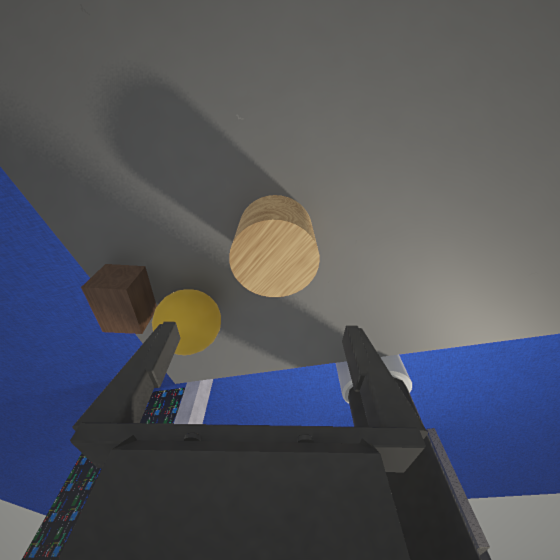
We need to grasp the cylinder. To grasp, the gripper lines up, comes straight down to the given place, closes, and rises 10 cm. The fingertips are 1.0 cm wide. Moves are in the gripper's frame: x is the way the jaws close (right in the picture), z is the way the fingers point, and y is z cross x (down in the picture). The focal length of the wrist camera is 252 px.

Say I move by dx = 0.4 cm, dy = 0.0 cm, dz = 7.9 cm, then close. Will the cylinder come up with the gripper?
Yes.
